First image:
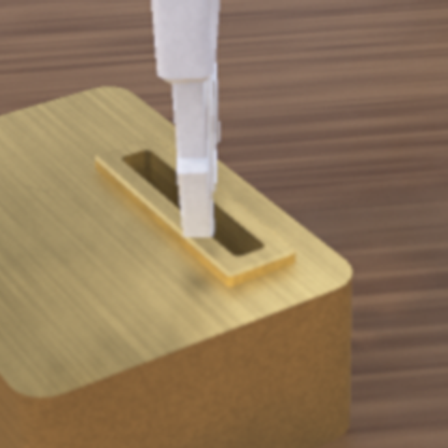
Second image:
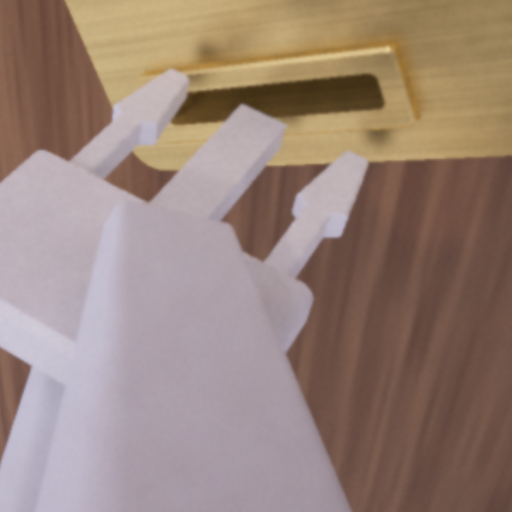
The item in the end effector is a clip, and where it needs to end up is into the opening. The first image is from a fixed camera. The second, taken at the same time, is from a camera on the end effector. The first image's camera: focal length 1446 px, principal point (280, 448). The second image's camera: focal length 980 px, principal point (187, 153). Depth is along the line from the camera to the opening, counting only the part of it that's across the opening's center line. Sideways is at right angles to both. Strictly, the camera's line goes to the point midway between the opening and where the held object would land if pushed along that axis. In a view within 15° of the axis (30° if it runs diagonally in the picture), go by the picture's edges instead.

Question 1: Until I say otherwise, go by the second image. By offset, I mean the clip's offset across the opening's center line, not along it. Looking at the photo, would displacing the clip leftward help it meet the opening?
Yes

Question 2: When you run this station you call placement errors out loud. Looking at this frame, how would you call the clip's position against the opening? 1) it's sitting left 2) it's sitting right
2

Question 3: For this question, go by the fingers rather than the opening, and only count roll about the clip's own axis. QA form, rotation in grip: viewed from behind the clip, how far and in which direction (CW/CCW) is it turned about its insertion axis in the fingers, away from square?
18.4° CCW

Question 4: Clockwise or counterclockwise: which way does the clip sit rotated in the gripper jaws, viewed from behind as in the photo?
Counterclockwise

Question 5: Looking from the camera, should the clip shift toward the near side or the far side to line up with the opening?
Near side

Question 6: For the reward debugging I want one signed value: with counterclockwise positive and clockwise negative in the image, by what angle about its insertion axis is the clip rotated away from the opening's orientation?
-32.6°

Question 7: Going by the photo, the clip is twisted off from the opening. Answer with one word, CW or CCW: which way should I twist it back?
CCW

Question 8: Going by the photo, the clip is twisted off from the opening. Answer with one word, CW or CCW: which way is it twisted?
CW
